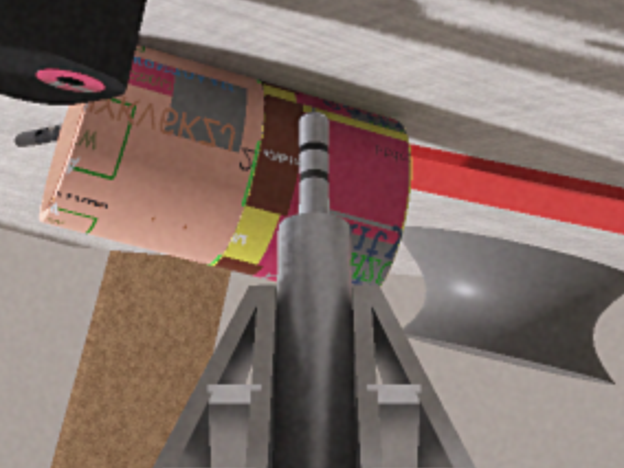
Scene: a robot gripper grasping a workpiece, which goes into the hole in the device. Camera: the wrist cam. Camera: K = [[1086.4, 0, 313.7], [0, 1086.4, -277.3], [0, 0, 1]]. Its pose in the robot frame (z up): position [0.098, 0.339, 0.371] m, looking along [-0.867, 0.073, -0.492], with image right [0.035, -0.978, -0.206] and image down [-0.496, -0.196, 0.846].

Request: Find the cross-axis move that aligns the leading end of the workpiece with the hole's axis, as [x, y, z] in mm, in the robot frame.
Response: [-1.9, 31.4, 2.4]
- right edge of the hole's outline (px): (85, 83)

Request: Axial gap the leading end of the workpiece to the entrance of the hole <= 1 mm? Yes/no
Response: yes

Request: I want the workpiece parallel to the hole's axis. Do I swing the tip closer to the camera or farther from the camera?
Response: closer

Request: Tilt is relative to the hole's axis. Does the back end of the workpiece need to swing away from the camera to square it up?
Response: Yes

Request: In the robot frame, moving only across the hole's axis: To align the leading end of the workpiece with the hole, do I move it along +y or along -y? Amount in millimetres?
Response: +y, 31 mm

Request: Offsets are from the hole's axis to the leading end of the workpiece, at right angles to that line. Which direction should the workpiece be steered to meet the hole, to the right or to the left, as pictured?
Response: It should be steered to the left.

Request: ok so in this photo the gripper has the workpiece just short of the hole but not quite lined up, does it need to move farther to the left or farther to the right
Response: farther to the left
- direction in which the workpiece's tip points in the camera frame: [0.00, -0.65, 0.76]

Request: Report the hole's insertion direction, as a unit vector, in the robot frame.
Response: [-0.08, 0.07, -0.99]
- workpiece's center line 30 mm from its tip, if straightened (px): (278, 395)
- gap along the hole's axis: 1 mm
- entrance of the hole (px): (70, 80)
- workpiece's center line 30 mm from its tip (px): (314, 382)

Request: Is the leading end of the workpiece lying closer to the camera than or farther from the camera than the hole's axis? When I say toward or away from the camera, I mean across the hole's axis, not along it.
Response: closer
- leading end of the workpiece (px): (314, 117)

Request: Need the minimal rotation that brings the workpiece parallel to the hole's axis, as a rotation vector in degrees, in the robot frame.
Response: [-7, -15, -1]
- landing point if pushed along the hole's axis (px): (314, 112)

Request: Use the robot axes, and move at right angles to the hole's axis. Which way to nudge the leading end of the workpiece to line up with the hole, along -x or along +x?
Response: -x

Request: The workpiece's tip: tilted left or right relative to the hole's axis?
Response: left
